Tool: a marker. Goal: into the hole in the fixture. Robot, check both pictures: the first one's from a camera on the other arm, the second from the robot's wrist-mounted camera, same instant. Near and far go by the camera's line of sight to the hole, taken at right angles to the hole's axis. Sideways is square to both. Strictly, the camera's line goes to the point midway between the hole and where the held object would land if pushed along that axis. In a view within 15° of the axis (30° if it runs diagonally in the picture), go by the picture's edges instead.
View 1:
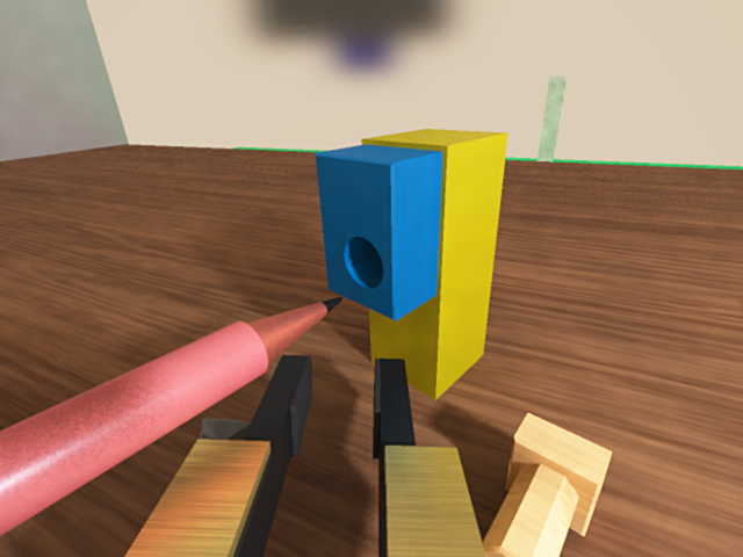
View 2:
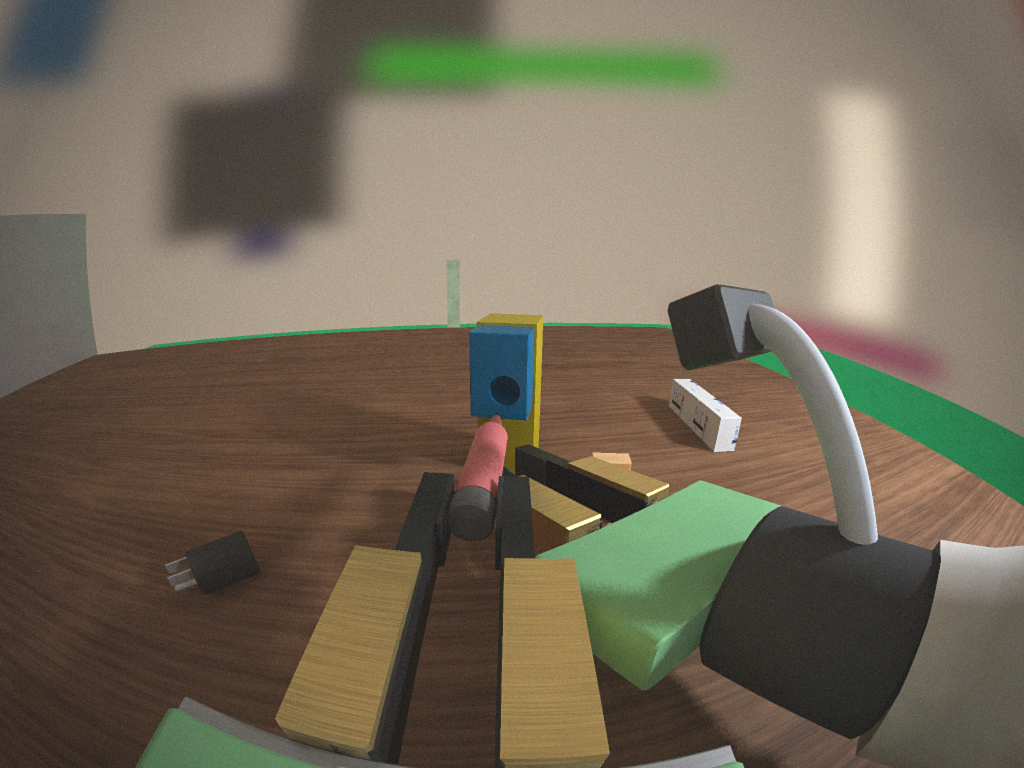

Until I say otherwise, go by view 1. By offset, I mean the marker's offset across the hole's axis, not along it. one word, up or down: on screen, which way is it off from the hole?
down
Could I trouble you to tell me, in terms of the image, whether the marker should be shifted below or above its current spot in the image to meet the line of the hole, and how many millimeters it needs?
Above, 8.8 mm
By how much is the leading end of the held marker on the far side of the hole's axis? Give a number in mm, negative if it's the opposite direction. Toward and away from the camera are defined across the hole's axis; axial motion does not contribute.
+9.3
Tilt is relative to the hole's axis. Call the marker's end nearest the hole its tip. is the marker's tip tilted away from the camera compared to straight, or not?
yes
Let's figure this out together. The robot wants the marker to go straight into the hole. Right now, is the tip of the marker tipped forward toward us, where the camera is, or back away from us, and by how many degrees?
Back away from us, 8 degrees.
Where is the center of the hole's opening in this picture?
(363, 263)
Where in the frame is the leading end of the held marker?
(340, 298)
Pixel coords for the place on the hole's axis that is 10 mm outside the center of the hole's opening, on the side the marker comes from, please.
(344, 271)
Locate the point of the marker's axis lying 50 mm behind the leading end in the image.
(230, 358)
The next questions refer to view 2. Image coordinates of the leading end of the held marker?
(497, 413)
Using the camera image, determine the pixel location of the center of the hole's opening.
(504, 391)
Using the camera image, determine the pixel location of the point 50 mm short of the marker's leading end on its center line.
(490, 441)
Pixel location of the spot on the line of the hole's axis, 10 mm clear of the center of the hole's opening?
(501, 396)
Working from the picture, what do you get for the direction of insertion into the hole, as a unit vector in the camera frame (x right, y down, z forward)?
[0.17, -0.31, 0.94]
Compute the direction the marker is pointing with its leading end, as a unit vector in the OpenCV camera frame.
[0.05, -0.24, 0.97]
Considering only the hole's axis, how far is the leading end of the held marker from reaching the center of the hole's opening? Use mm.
10.6 mm
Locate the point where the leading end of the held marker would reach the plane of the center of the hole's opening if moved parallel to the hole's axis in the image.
(500, 408)
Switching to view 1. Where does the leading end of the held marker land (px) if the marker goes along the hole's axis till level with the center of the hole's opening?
(359, 289)
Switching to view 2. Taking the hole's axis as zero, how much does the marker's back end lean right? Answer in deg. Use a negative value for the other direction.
+4
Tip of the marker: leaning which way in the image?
Left
